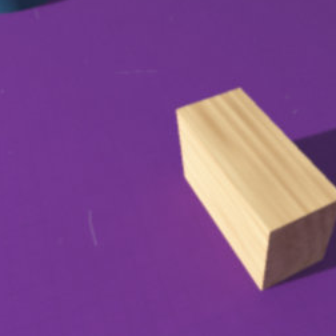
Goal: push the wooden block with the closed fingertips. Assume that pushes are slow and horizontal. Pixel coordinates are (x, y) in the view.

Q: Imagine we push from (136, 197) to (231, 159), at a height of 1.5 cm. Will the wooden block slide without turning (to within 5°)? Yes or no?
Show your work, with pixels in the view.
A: In the view, it goes mostly right.
The center of mass is at (250, 185). Projected to the push's height, it's at (249, 197).
The push's line passes above the center of mass.
Pushing right, above the center of mass, turns it clockwise.
Answer: No
